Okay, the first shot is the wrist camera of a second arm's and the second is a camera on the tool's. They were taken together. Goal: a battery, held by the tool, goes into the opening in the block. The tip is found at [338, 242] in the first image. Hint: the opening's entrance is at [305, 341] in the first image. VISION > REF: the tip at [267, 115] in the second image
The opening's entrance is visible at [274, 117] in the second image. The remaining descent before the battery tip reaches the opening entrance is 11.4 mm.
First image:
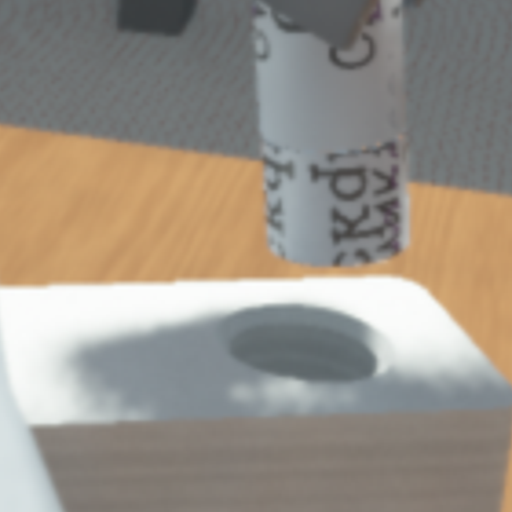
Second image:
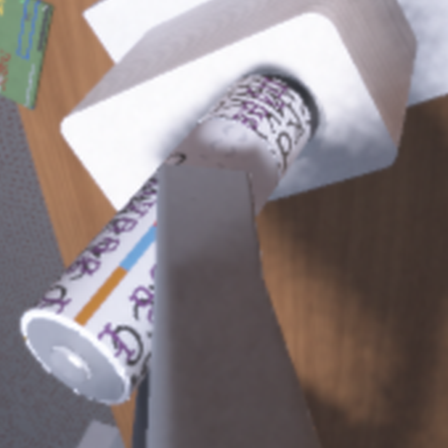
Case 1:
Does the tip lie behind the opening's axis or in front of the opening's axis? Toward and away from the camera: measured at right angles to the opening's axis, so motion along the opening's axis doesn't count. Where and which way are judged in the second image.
in front
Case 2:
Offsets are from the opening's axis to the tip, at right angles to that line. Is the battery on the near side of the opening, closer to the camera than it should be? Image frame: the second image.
Yes
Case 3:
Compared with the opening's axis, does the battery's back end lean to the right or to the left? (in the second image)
left
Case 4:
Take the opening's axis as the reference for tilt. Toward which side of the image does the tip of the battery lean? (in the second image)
Right
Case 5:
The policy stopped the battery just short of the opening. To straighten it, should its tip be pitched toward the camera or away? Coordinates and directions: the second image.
Its tip should be pitched away from the camera.
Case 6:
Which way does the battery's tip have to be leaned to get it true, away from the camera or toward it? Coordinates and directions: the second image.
Away
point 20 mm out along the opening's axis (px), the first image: [320, 201]
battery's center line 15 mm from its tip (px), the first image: [332, 136]
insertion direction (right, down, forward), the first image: [0.00, 0.94, 0.34]
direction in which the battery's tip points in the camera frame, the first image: [0.13, 0.95, 0.29]
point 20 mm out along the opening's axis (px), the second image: [247, 172]
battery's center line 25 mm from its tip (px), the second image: [209, 191]
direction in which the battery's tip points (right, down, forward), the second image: [0.49, -0.55, 0.68]
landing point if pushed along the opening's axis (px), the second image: [282, 87]
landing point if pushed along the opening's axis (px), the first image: [329, 320]
